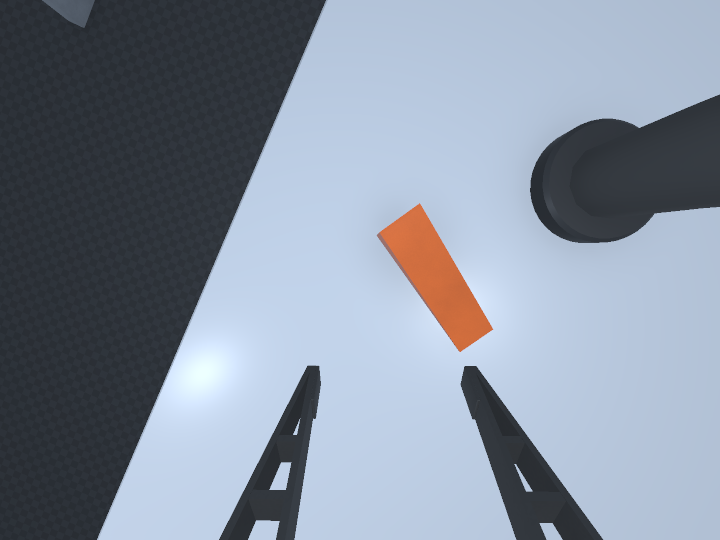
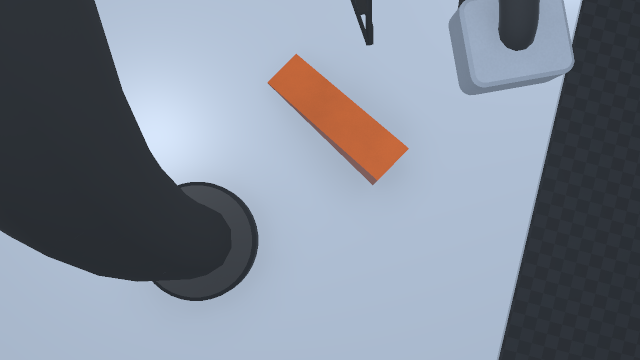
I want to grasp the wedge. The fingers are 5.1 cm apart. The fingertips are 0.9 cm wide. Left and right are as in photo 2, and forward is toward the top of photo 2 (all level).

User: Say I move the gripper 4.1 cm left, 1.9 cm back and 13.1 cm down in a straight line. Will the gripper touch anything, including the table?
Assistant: Yes
